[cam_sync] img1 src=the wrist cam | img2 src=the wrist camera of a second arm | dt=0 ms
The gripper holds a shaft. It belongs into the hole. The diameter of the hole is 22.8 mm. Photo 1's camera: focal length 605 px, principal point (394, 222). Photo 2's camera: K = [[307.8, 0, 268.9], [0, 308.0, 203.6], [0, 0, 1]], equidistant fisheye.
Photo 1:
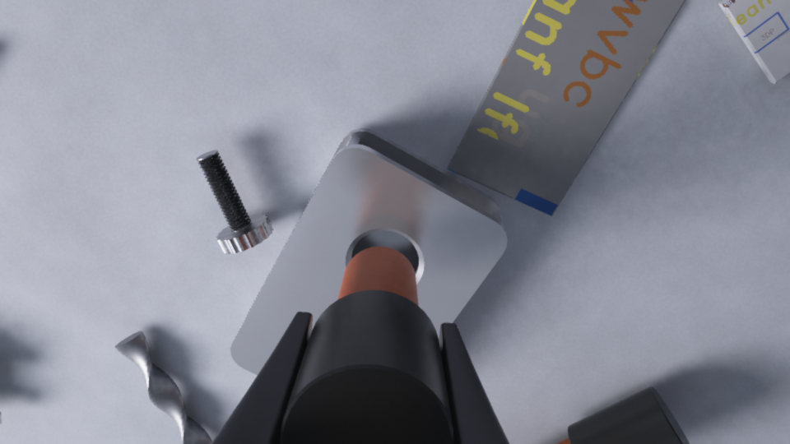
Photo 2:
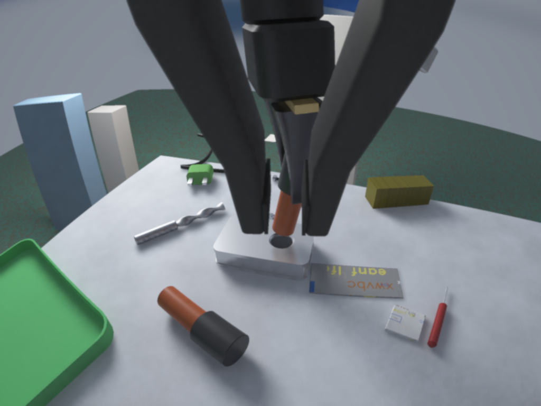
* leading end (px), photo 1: (379, 281)
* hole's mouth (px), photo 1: (384, 263)
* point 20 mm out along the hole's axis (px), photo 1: (379, 295)
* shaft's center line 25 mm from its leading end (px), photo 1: (377, 312)
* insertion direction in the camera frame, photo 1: [0.06, -0.41, 0.91]
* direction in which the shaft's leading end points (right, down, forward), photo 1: [0.00, -0.24, 0.97]
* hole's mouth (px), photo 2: (281, 240)
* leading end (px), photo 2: (283, 228)
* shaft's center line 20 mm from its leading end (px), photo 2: (287, 212)
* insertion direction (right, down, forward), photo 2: [0.01, 0.83, 0.55]
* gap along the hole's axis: 14 mm
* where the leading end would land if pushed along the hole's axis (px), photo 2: (282, 239)
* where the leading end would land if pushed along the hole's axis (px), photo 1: (383, 260)
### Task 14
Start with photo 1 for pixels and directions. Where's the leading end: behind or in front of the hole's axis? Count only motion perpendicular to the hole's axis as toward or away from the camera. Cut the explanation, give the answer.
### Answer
in front
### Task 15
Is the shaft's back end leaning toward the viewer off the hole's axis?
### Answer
yes
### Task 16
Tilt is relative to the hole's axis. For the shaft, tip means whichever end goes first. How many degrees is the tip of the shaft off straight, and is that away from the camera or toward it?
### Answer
11°, away from the camera
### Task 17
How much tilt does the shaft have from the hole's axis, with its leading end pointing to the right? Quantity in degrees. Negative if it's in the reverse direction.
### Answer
-2
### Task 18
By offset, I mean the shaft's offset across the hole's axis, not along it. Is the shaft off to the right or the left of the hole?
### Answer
It's off to the left.
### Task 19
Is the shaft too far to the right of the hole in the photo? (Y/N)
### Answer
N
